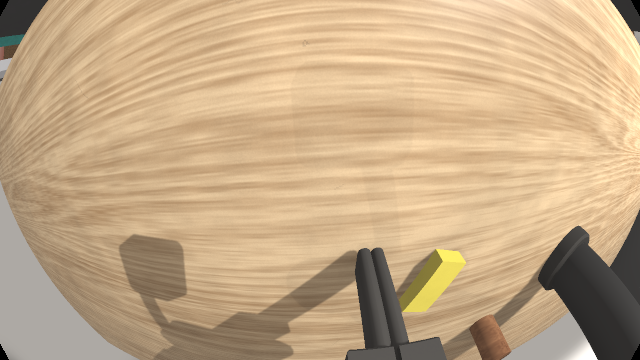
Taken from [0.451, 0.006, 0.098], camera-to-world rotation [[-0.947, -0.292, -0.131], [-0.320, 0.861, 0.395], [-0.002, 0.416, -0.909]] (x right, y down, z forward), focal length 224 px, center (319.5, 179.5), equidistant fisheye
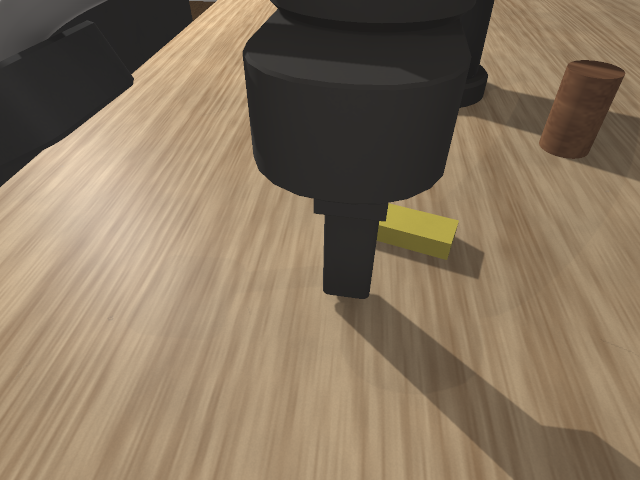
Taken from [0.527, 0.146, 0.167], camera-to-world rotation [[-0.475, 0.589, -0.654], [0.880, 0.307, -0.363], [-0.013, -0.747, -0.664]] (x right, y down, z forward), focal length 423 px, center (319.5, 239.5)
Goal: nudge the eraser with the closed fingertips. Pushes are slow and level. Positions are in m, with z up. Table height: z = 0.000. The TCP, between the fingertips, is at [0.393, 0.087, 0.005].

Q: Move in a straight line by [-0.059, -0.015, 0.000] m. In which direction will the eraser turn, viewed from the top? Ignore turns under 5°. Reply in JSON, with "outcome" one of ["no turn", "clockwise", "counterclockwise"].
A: {"outcome": "clockwise"}
